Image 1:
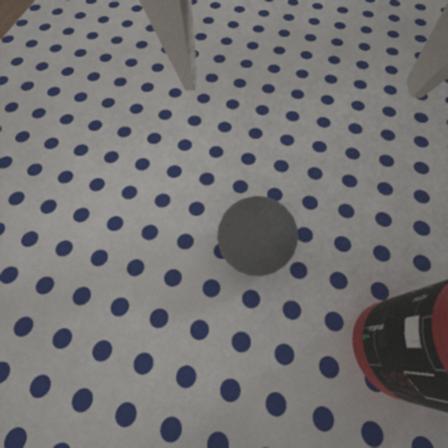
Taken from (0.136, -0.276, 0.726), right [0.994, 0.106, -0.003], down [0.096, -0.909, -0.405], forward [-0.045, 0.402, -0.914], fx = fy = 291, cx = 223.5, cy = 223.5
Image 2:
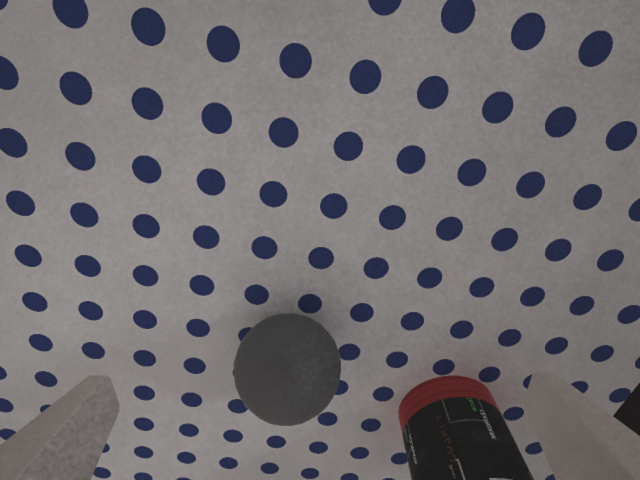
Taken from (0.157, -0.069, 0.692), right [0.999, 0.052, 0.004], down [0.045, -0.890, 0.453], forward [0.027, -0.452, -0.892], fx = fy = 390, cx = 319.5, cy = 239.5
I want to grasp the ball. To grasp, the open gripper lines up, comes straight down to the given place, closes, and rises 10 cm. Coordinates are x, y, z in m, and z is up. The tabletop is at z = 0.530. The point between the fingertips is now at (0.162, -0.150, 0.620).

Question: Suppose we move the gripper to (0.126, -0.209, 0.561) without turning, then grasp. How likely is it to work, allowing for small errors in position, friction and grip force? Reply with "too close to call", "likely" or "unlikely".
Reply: likely

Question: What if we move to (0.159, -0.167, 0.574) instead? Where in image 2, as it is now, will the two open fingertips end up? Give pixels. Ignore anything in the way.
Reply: (171, 328) and (449, 326)

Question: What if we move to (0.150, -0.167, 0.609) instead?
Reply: (103, 403) and (455, 400)

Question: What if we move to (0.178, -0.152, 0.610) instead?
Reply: (189, 372) and (563, 369)

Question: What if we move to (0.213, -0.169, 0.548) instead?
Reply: (312, 298) and (551, 296)
